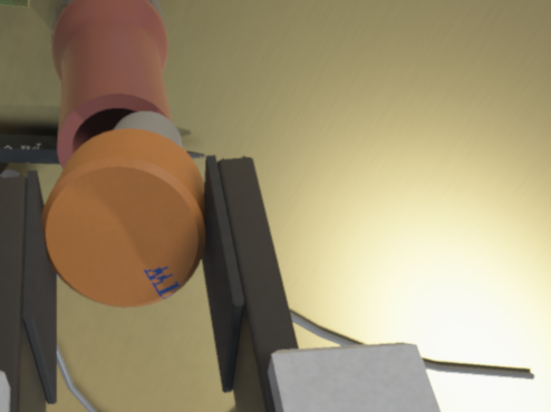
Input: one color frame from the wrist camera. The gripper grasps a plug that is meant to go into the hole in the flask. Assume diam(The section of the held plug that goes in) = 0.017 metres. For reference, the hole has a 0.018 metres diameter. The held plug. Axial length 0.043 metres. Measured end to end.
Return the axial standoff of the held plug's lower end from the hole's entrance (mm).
3.6

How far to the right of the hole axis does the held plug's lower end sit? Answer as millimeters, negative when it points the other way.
5.7

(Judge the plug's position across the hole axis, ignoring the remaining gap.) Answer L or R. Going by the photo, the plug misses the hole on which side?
R

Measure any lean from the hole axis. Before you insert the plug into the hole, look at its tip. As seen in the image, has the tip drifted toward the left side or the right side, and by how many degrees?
The right side, 8 degrees

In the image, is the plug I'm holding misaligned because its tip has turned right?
Yes

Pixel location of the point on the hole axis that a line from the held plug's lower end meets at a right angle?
(117, 157)

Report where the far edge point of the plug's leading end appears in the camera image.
(148, 180)

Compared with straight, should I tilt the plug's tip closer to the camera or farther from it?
Closer to the camera.

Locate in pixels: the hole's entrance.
(116, 149)

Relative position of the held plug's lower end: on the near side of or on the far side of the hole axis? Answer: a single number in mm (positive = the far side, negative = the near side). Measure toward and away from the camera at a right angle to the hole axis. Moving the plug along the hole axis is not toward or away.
-1.8

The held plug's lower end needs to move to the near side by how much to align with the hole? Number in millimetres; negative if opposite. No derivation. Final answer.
-1.8

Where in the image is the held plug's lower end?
(145, 146)

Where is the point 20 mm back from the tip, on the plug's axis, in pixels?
(135, 182)

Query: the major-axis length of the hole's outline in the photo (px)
89

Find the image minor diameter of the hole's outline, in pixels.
79
